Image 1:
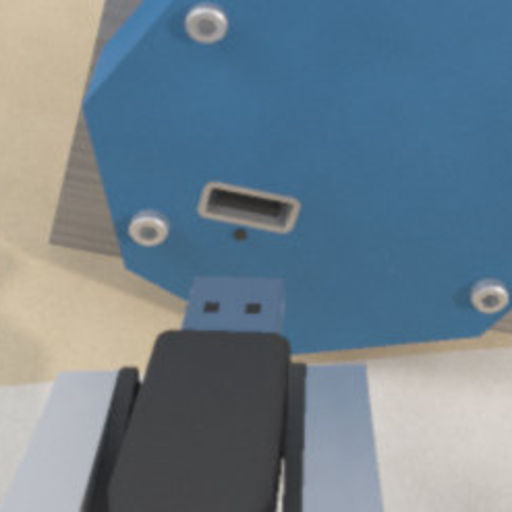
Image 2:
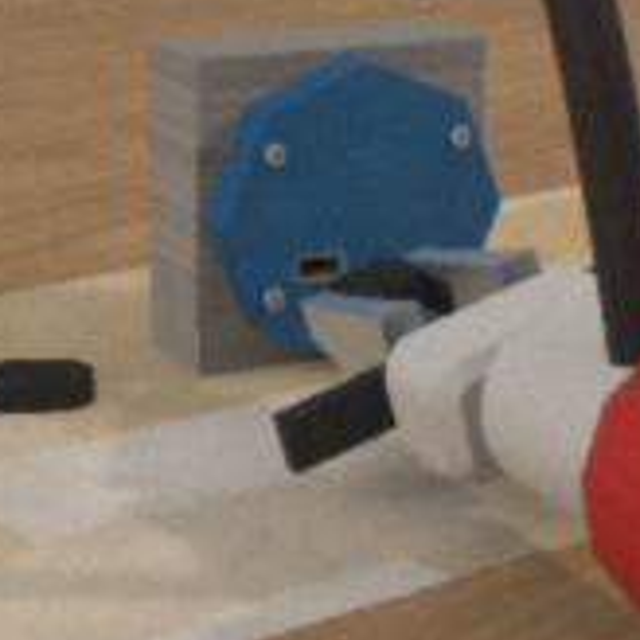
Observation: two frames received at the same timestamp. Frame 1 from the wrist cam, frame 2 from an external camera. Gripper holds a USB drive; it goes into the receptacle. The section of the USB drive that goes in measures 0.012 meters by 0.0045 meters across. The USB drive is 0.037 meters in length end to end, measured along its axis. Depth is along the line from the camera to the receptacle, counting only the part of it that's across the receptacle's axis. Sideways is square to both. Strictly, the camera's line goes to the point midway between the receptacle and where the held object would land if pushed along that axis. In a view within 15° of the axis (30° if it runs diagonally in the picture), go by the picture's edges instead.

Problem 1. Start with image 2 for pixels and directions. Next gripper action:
Tilt the USB drive's tail end 4° toward the bottom of the picture and 10° further from the camera, pivoting on its tip. Turn it 16° clockwise, as seen from its tail end. Then push it straight in.
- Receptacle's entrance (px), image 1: [249, 207]
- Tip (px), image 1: [239, 290]
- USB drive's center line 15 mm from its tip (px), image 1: [219, 384]
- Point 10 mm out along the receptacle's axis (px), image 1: [243, 265]
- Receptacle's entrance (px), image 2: [320, 266]
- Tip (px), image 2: [345, 280]
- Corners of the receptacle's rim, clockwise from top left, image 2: [298, 260], [341, 254], [341, 273], [298, 278]
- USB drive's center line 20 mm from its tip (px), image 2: [374, 289]
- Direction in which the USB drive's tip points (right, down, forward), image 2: [-0.39, -0.14, 0.91]
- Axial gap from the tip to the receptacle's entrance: 14.1 mm
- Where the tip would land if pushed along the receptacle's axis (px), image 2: [319, 266]
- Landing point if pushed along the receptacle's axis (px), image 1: [248, 207]
